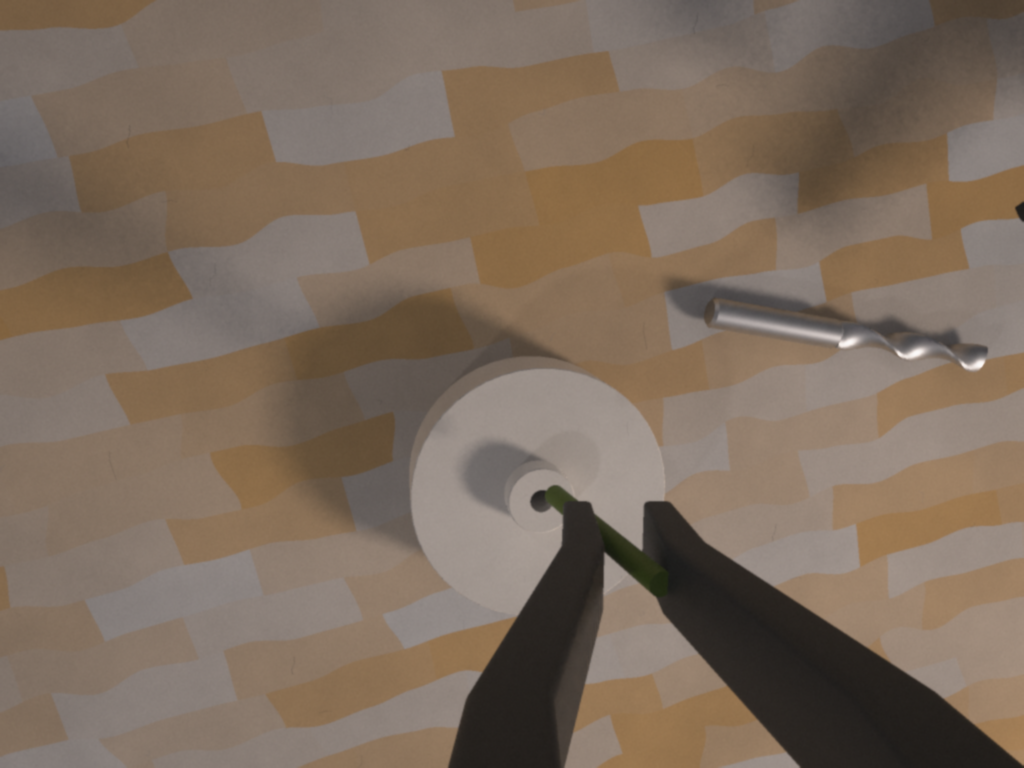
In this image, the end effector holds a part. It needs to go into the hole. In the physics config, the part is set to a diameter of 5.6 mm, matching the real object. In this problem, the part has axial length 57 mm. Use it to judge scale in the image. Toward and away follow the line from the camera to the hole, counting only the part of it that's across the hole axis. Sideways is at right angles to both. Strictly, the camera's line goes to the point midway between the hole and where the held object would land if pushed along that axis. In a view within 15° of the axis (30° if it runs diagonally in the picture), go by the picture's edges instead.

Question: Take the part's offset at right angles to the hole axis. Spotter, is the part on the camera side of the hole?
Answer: Yes
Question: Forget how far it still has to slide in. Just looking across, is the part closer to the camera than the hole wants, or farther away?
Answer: closer
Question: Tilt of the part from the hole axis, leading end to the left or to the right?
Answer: left
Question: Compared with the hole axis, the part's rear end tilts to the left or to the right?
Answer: right
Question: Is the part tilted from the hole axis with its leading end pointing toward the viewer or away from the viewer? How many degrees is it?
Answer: 6° toward
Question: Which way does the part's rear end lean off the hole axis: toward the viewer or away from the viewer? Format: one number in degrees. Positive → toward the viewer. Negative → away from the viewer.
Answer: -6
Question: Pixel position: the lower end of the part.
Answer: x=554, y=494
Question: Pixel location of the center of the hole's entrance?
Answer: x=541, y=501
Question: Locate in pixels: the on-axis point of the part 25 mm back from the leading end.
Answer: x=593, y=527
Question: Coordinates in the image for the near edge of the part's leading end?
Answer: x=549, y=486
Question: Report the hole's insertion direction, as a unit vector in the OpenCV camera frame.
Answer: [-0.15, -0.18, 0.97]
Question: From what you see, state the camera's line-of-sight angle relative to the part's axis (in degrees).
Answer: 29
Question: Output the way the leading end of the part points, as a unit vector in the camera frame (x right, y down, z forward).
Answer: [-0.33, -0.18, 0.93]
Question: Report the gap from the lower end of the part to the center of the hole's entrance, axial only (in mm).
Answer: 11.7
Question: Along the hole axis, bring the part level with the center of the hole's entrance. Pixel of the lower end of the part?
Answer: x=546, y=481
